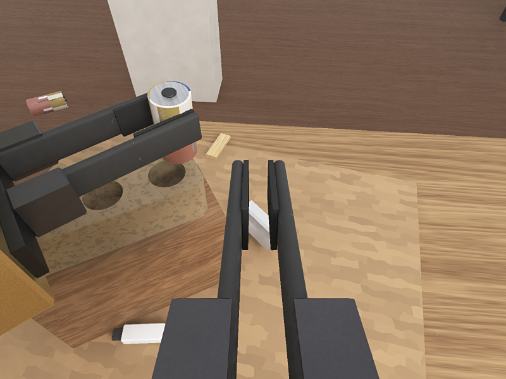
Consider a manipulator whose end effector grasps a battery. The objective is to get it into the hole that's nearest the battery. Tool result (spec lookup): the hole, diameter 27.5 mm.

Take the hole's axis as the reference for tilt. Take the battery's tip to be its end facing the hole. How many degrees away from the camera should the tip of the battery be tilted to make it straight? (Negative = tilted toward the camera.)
-4°
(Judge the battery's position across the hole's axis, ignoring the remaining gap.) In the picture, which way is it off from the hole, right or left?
right
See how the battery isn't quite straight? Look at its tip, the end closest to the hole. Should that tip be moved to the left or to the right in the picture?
Right
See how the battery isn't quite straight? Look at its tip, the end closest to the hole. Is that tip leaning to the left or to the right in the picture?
Left
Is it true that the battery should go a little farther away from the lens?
No
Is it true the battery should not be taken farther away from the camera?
Yes
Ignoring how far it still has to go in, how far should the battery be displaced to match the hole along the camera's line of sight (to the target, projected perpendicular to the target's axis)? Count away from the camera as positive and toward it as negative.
-5 mm
